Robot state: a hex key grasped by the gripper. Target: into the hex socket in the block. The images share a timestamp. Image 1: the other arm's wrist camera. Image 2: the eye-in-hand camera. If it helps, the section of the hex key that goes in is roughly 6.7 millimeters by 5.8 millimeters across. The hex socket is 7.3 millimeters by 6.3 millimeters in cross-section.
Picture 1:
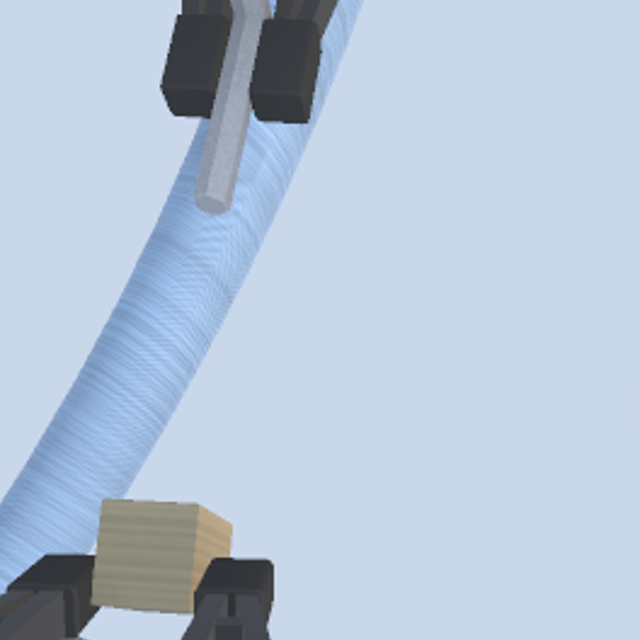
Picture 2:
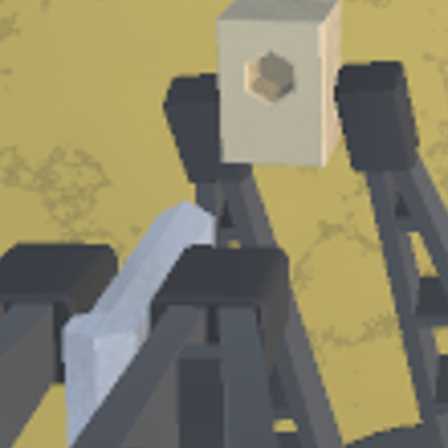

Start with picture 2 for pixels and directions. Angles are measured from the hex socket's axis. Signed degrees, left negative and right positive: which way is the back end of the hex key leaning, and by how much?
+5°
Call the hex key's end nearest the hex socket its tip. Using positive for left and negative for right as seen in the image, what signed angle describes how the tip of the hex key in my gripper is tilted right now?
5°
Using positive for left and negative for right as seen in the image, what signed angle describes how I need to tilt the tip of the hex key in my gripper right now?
-5°
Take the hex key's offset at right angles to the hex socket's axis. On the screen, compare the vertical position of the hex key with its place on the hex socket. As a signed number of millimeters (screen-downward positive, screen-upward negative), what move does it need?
-1.6 mm
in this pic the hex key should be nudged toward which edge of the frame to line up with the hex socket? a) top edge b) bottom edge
a
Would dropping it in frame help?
No
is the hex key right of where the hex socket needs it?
yes
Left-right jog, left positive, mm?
1.0 mm
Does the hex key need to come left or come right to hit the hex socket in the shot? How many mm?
Left, 1.0 mm
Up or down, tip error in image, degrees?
Down 6°
